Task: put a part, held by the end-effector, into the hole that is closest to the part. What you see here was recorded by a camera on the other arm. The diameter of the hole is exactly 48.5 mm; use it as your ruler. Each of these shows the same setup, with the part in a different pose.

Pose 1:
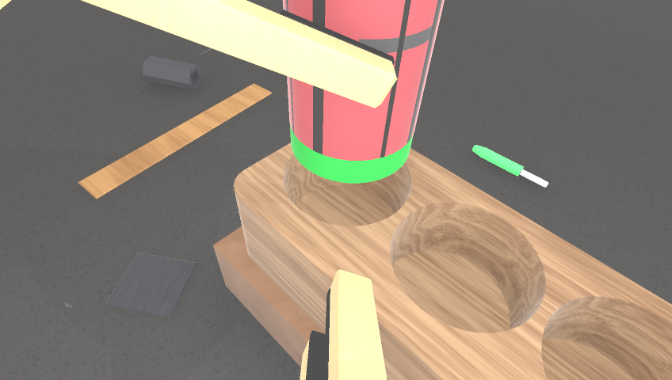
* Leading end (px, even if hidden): (350,145)

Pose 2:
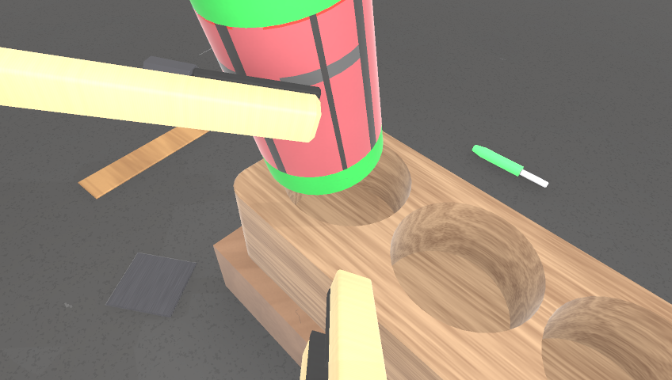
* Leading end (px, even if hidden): (324,149)

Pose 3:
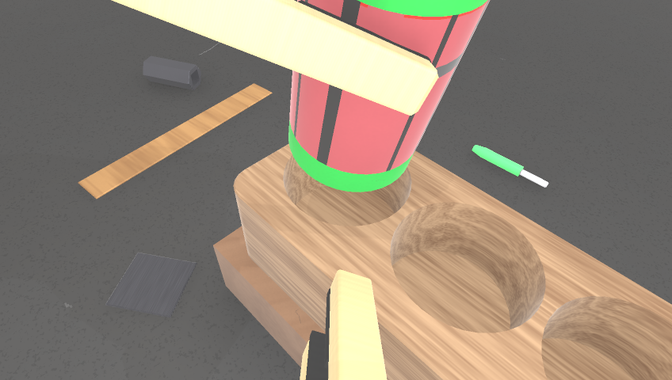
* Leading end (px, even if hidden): (349,143)

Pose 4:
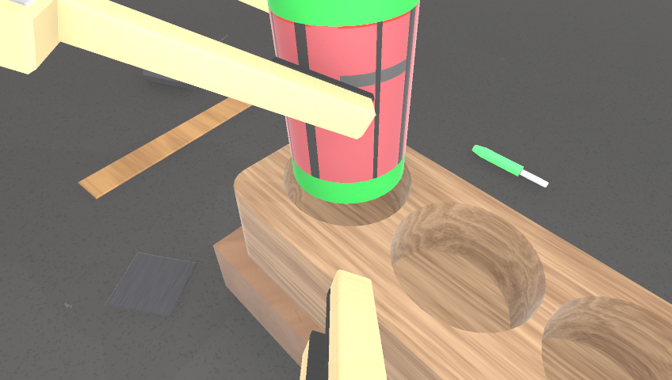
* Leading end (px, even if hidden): (348,168)

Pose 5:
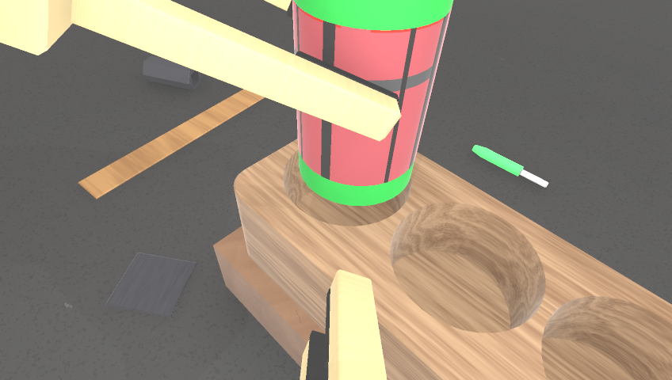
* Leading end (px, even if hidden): (354,167)

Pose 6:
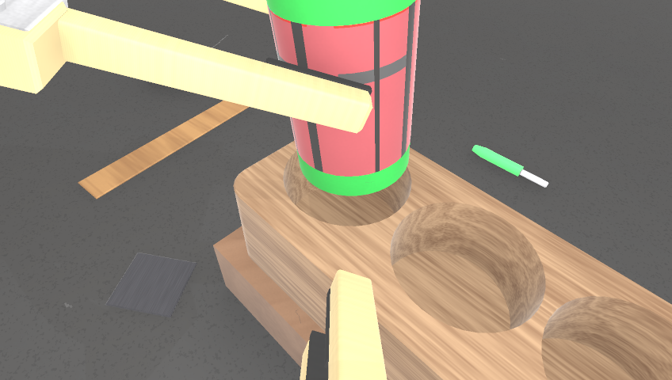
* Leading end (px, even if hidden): (353,159)

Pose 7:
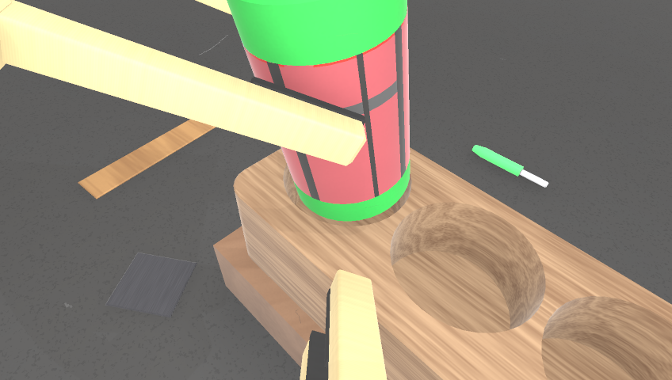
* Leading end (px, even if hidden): (352,177)

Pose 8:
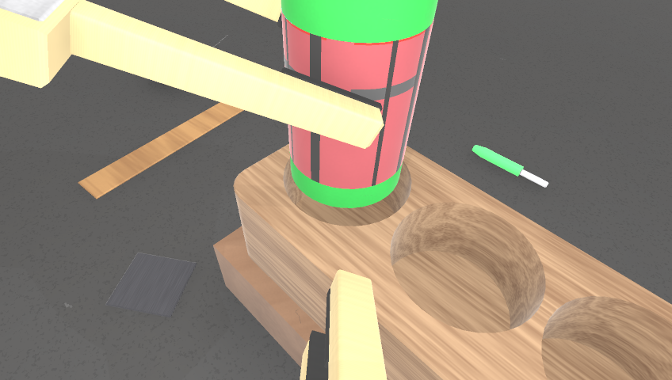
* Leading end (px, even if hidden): (345,170)
